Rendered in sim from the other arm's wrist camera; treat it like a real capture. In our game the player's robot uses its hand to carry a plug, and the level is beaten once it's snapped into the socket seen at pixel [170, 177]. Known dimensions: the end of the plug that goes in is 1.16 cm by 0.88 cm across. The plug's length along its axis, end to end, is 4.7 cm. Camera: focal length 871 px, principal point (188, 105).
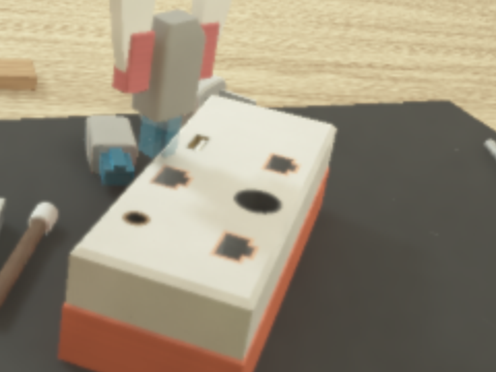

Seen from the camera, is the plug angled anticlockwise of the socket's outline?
No
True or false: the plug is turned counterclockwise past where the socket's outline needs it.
False
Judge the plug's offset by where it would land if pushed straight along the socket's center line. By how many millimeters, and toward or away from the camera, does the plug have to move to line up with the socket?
14.2 mm toward the camera.
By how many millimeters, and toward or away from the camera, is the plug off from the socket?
14.2 mm away from the camera.
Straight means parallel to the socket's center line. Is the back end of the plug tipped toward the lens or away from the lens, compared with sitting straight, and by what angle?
Toward the lens, 3.1°
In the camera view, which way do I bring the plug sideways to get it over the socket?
To the right
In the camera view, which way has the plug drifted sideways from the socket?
To the left
